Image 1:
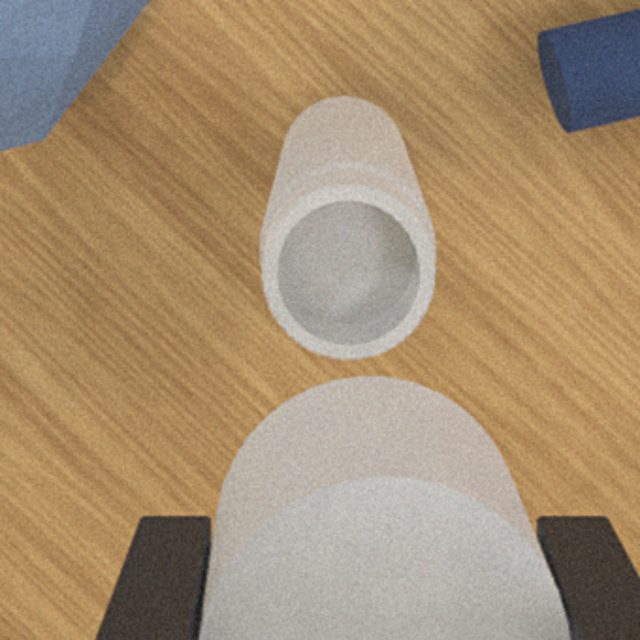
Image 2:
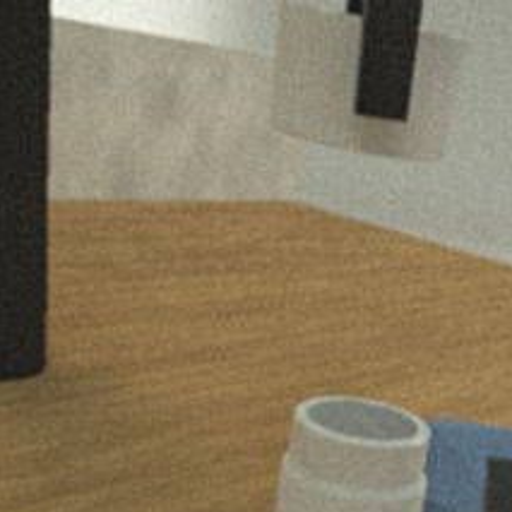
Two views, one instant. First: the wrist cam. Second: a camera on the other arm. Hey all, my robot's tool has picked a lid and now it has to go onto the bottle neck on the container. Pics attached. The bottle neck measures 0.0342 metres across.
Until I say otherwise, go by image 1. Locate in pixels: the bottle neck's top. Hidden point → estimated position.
(348, 272)

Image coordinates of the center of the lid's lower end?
(368, 529)

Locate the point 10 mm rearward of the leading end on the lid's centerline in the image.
(374, 583)

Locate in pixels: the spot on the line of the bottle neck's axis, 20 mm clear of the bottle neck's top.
(350, 313)

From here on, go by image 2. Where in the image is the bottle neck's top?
(363, 419)

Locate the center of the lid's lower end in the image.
(358, 140)

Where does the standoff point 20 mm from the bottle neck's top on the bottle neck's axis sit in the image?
(375, 340)

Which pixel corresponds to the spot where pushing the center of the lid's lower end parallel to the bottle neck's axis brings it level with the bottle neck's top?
(321, 416)

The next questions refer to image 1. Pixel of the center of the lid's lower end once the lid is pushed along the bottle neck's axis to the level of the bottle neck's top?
(356, 327)

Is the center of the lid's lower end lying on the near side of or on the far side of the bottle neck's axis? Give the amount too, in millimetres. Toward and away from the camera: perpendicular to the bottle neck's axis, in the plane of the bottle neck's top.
11 mm to the far side

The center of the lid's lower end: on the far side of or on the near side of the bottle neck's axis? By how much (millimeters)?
11 mm to the far side

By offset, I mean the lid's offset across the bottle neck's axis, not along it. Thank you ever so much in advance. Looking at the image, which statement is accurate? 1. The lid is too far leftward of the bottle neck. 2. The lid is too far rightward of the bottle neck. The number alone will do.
2

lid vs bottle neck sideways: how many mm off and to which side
1 mm, right
